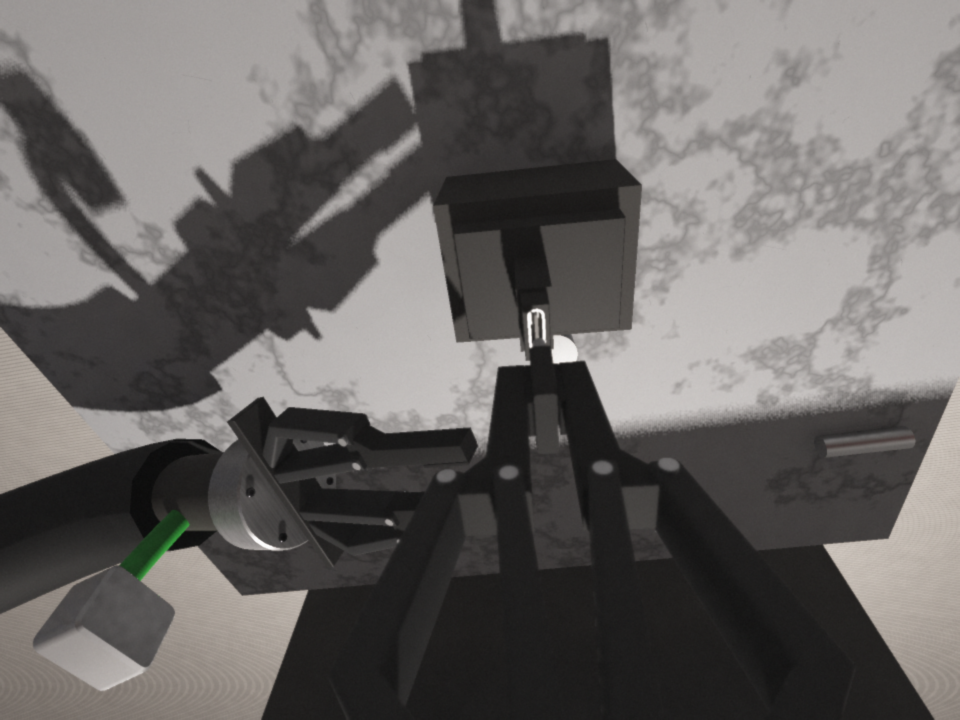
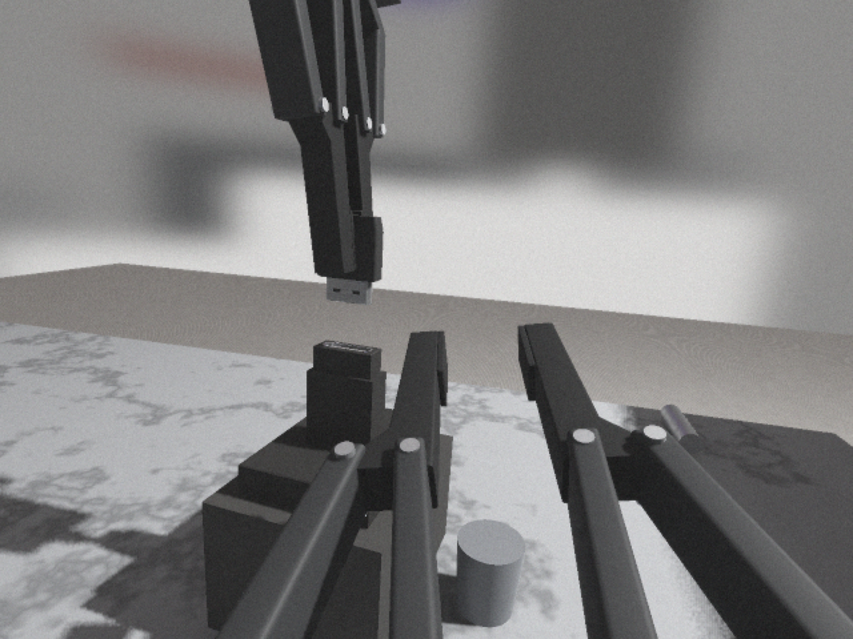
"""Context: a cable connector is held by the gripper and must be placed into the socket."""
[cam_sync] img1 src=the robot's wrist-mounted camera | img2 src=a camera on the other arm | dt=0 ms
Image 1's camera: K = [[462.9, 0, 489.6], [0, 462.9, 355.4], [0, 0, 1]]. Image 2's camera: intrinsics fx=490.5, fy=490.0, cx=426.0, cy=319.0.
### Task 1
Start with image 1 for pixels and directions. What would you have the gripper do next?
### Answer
It's lined up and straight, so guide it straight in.
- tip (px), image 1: (539, 360)
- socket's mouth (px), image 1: (537, 333)
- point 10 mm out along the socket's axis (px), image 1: (538, 346)
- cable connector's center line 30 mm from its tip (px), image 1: (545, 411)
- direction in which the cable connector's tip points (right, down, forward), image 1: [0.03, -0.55, 0.83]
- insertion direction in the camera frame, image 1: [0.03, -0.55, 0.83]
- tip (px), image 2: (348, 301)
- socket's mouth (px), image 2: (347, 346)
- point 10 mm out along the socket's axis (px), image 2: (348, 325)
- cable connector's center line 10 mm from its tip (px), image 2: (349, 278)
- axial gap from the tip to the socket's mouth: 20.4 mm
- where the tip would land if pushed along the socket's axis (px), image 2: (347, 346)
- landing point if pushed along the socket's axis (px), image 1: (537, 333)
